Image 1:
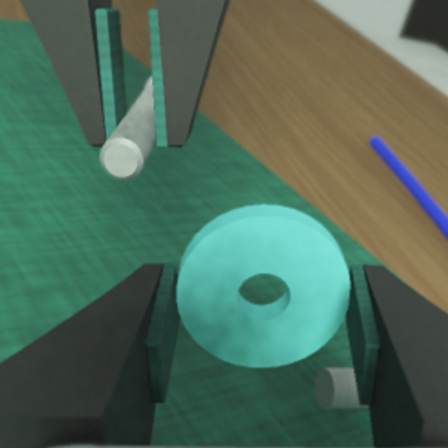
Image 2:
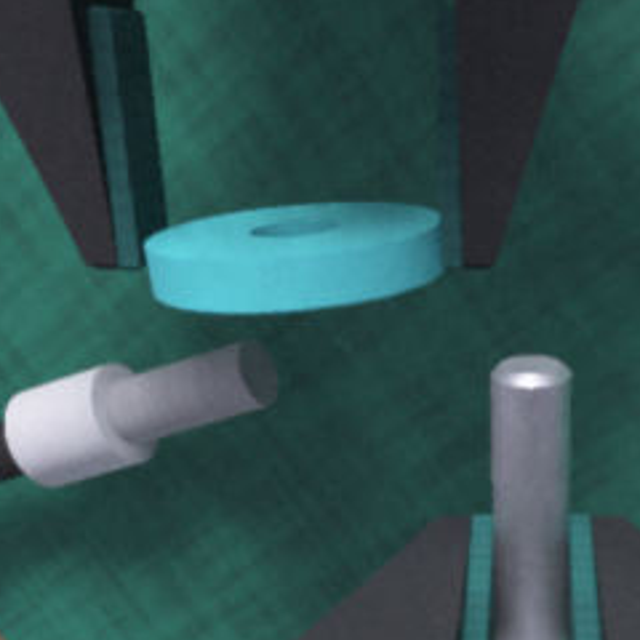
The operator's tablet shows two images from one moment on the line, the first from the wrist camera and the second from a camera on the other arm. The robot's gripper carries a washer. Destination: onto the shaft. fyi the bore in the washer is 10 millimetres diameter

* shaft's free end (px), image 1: x=120, y=160
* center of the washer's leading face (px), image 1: x=262, y=282
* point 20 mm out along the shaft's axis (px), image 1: x=97, y=199
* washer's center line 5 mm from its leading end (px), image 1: x=263, y=295
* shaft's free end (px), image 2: x=531, y=365
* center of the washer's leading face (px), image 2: x=302, y=278
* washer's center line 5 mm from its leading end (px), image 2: x=296, y=232
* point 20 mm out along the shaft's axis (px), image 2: x=531, y=147
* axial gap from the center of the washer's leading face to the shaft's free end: 2 mm
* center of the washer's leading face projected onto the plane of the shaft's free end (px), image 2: x=304, y=300
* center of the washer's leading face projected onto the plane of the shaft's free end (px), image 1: x=262, y=277

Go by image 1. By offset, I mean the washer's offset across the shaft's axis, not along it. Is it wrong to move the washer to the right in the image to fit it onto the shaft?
Yes

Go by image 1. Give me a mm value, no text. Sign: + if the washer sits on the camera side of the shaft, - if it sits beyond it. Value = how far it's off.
-16

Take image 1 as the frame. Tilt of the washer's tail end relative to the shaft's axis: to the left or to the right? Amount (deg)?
4° right

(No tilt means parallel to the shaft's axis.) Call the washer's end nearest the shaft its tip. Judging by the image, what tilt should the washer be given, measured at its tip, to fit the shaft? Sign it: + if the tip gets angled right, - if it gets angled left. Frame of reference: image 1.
4°

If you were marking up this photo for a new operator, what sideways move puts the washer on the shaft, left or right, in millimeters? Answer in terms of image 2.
Right, 23 mm

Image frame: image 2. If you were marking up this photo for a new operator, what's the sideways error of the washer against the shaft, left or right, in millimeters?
Left, 23 mm

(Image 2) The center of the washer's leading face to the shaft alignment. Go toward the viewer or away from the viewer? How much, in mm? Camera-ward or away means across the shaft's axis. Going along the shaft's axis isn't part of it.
26 mm toward
